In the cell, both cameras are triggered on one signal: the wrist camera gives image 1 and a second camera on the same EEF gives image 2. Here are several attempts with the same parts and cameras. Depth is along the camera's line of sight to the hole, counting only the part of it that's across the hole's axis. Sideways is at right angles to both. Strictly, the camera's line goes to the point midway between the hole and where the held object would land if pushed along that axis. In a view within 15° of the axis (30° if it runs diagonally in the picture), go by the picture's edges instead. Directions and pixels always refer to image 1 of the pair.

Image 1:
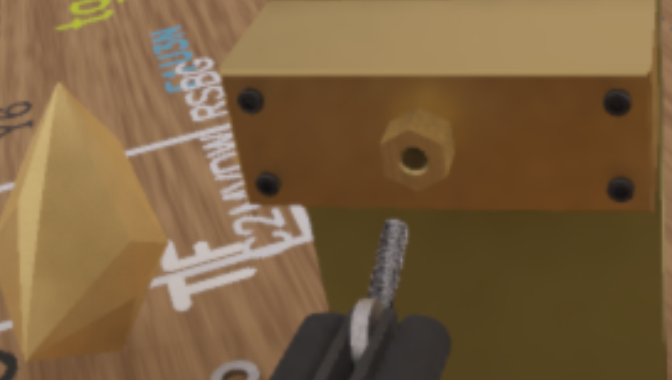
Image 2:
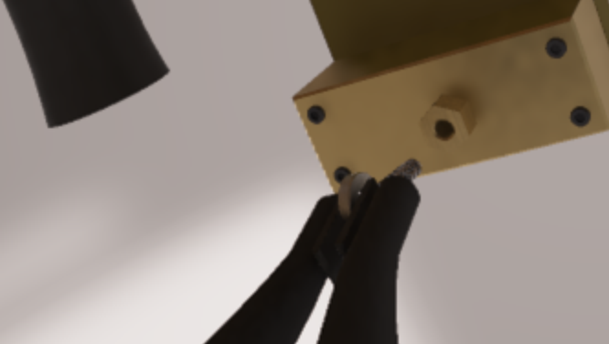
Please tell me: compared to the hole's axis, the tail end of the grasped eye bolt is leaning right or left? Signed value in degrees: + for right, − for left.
6

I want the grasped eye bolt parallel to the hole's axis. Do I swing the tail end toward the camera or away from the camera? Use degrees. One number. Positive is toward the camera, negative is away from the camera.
6

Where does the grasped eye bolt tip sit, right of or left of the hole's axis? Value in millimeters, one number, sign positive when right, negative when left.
1

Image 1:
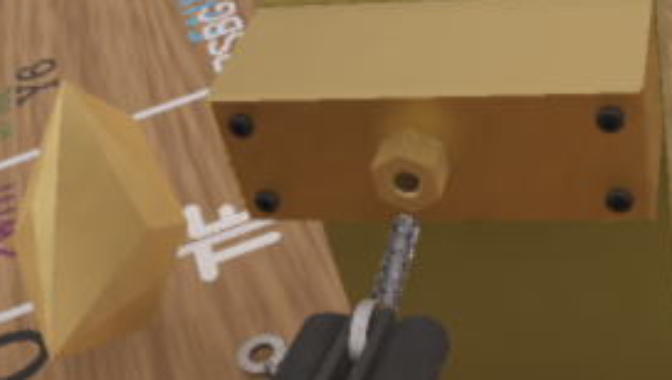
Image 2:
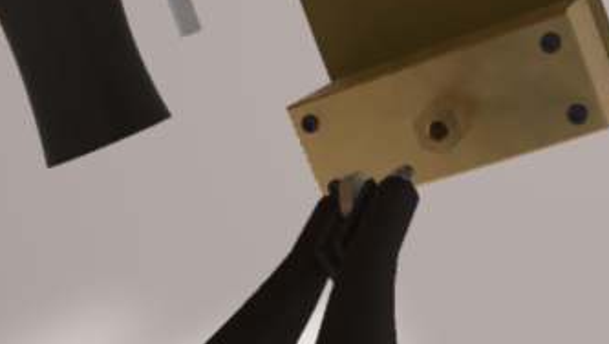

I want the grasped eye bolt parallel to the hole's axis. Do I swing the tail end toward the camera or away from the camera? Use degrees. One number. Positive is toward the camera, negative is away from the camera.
3

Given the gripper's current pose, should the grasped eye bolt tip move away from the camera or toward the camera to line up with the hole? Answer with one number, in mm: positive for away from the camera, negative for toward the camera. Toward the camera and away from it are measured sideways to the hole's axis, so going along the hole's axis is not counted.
5

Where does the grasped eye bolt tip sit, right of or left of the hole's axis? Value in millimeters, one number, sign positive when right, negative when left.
2

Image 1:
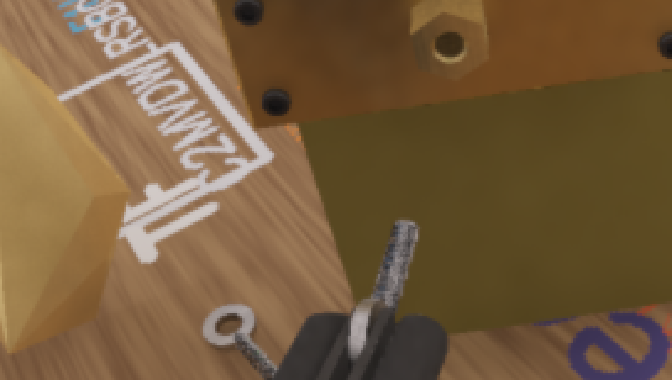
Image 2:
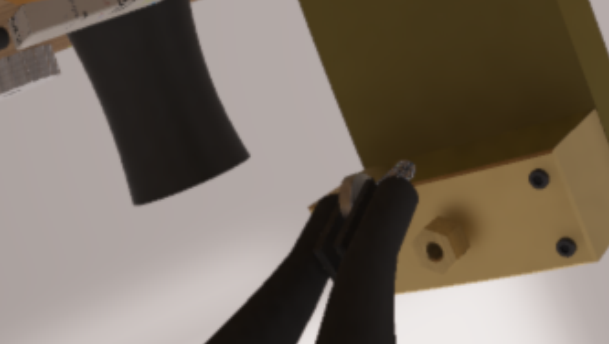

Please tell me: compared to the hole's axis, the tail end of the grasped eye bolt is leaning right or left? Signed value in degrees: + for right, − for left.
-11

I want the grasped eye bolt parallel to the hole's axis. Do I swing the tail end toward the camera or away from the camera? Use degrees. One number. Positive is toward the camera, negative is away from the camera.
3

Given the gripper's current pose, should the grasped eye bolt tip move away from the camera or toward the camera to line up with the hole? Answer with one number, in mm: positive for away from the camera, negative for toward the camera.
-25

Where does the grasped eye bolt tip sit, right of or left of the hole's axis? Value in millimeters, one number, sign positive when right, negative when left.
-6

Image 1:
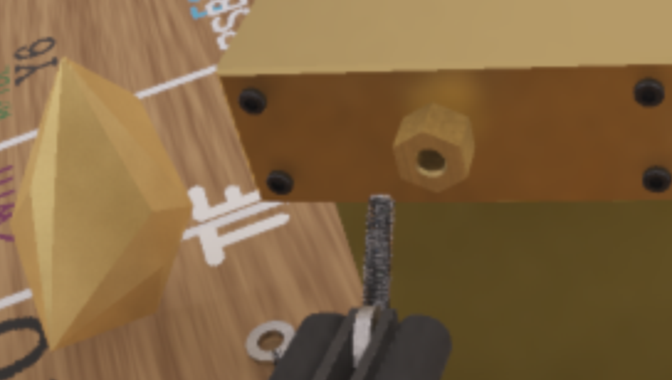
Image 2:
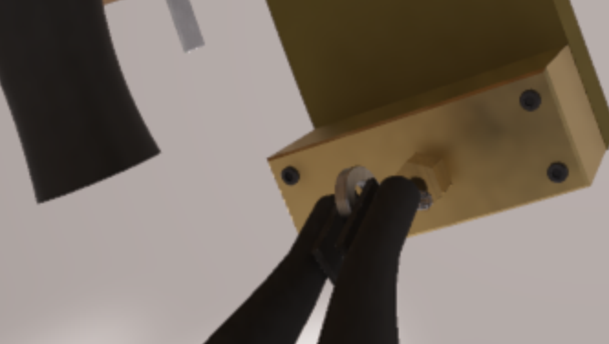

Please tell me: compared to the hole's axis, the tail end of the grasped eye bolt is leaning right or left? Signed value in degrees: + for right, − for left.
13

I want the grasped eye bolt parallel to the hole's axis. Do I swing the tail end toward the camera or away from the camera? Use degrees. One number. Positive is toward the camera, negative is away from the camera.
18

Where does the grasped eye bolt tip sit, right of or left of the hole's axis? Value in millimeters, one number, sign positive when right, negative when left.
-5

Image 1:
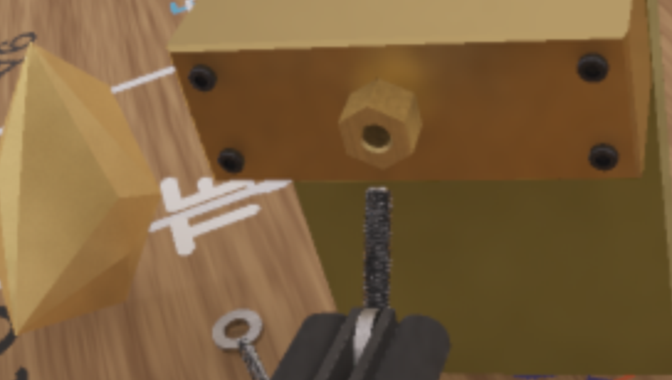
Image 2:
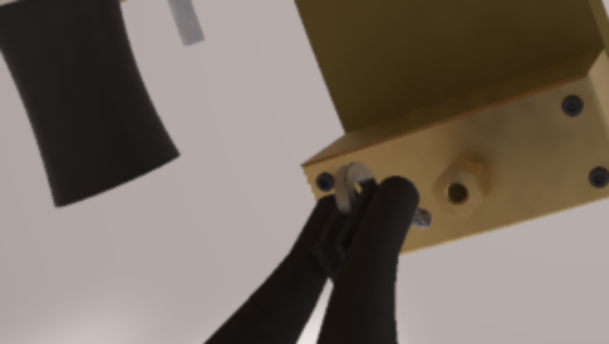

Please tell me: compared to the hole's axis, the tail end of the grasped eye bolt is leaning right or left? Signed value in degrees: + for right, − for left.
17

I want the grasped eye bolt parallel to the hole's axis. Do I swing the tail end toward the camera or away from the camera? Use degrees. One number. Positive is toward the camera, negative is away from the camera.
29

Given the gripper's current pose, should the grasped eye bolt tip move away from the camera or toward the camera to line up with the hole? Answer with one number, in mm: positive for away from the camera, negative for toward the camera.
2

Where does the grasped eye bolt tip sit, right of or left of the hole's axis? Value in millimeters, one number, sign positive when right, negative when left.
3

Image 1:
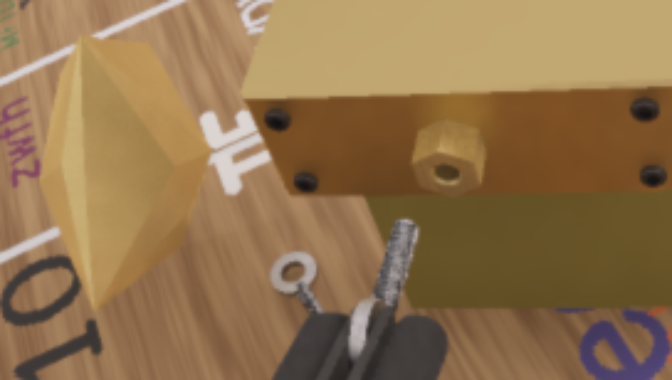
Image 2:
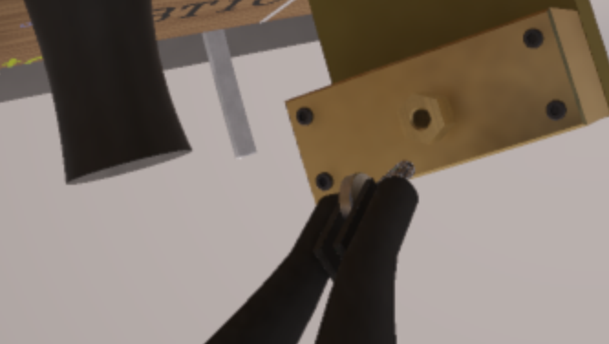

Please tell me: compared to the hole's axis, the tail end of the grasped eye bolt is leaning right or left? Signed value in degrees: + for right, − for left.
-4

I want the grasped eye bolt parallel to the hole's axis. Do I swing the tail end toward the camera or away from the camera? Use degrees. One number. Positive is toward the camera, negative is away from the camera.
-9

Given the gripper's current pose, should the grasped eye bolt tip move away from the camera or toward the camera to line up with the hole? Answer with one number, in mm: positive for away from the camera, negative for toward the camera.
9

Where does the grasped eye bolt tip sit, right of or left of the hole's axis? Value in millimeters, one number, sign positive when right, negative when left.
-5
